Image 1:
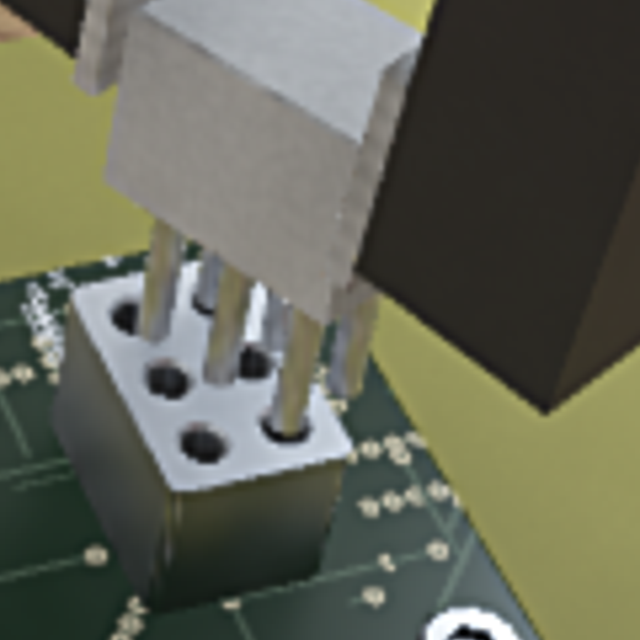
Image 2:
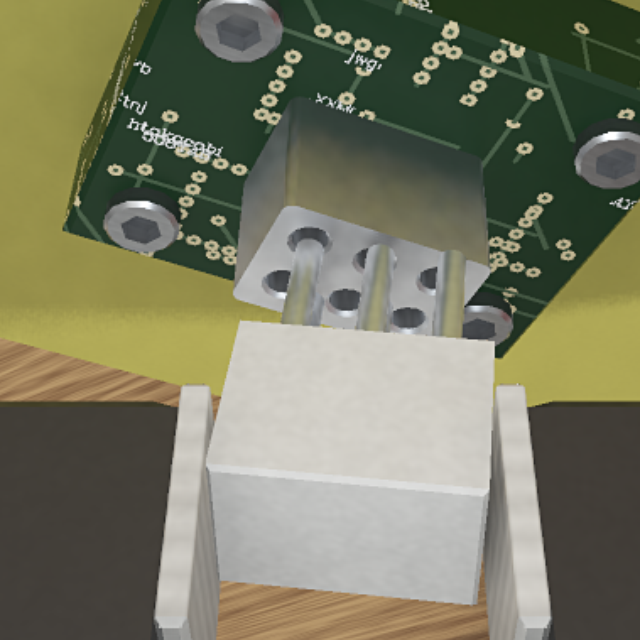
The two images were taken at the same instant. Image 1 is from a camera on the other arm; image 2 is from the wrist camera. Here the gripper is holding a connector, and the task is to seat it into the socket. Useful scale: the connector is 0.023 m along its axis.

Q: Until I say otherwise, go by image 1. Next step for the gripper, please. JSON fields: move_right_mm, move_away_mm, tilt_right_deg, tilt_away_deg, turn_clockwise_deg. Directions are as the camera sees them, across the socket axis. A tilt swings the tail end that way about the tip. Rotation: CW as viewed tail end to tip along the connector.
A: {"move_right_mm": -2.0, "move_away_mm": -0.5, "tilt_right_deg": 1, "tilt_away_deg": -8, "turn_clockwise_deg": 24}
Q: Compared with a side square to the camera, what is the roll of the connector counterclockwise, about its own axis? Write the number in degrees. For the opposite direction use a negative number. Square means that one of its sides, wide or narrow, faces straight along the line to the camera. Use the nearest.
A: -34
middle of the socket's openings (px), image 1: x=208, y=369
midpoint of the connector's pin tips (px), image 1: x=247, y=359
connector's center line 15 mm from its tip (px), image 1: x=289, y=151
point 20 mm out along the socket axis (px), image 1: x=261, y=123
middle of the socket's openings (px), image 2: x=360, y=283
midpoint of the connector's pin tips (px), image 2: x=380, y=280
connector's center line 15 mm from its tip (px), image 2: x=358, y=441
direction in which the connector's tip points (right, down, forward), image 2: [0.11, -0.62, 0.77]
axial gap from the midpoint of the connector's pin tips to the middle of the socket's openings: 1 mm
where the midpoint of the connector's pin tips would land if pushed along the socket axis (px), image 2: x=380, y=269
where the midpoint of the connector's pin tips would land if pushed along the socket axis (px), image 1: x=244, y=371
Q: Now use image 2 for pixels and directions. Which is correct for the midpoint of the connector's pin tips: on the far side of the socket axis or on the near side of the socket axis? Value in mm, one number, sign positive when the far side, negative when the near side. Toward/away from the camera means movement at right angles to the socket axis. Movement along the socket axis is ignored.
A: -2
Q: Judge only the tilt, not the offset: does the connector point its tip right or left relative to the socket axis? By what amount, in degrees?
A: right, 5°
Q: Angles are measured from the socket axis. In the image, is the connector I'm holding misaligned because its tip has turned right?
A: Yes
